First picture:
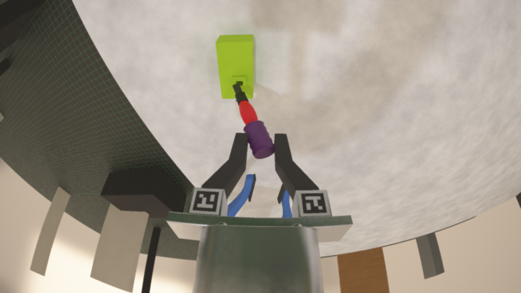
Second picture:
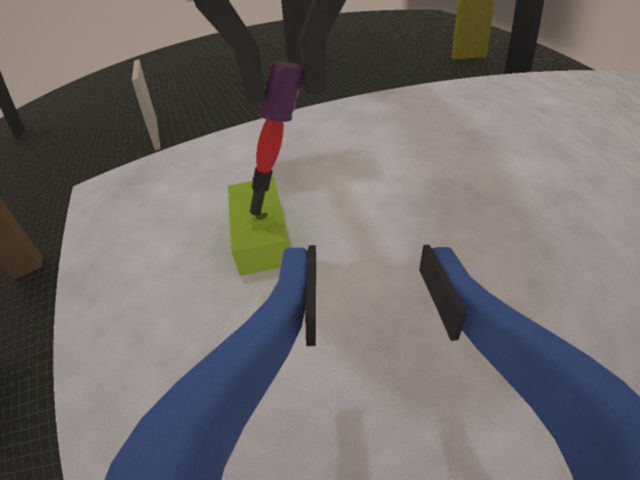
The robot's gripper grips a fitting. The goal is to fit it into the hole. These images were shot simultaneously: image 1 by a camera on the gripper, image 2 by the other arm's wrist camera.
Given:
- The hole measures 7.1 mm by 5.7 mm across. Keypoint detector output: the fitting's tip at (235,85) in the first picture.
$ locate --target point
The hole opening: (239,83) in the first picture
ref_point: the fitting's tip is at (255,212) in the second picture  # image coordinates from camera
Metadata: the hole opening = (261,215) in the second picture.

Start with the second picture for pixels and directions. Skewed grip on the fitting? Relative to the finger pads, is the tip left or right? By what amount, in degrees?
Left, 19 degrees

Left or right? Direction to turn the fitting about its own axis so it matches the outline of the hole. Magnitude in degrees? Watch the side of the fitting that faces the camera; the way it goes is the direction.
Hard to tell from this view: probably between 30 degrees left and 1 degree right. I'd look again from closer, or from another side.

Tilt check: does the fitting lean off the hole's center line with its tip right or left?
Left

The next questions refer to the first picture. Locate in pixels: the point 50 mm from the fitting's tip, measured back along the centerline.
(250,118)

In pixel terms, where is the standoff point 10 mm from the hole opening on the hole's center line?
(238,88)

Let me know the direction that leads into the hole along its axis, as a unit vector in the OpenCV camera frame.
[0.01, -0.75, 0.66]

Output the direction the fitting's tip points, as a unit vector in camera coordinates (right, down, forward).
[-0.31, -0.72, 0.62]

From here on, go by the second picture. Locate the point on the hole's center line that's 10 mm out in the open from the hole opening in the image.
(258,202)

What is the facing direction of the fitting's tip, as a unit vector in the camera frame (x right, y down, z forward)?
[-0.27, 0.71, 0.65]

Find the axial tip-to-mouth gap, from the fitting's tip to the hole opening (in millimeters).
3.7 mm

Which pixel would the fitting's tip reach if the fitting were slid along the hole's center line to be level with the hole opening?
(256,216)

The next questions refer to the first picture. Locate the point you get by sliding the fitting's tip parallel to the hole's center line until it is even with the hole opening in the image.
(236,83)
